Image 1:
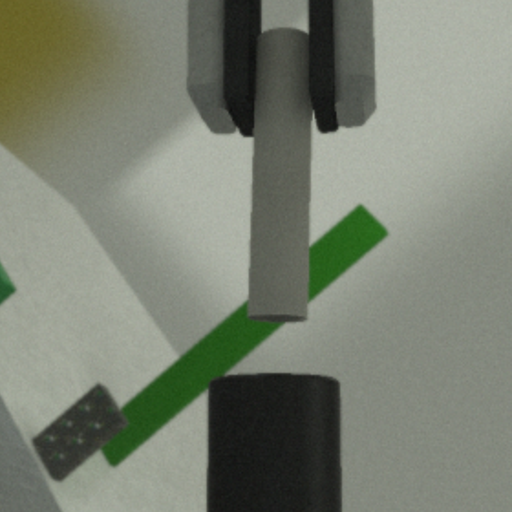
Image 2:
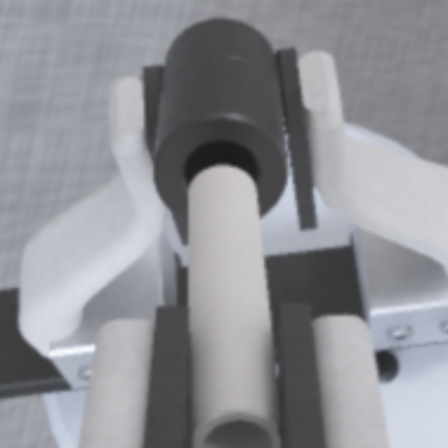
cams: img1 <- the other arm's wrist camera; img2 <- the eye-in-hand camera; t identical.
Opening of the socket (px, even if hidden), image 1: (274, 379)
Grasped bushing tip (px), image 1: (277, 318)
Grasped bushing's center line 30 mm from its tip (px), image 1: (285, 46)
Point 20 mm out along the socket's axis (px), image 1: (274, 189)
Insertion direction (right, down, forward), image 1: [0.00, 0.99, -0.17]
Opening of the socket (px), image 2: (221, 175)
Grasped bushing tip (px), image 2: (222, 195)
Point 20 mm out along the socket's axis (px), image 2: (221, 301)
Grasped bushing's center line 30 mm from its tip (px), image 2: (236, 438)
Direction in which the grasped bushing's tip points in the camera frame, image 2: [-0.08, -0.41, 0.91]
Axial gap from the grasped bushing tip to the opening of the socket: 6.5 mm
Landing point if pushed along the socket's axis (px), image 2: (222, 159)
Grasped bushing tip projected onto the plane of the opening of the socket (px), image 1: (277, 381)
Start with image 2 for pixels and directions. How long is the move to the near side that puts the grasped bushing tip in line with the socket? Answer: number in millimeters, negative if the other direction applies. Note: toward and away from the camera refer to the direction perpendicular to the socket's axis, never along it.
-1.7
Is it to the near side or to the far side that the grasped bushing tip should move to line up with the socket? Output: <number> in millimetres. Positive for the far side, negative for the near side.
1.7
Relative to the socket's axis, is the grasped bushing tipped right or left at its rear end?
Right
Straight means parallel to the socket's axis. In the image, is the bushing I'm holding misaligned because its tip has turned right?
No
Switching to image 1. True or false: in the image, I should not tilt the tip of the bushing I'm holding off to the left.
True
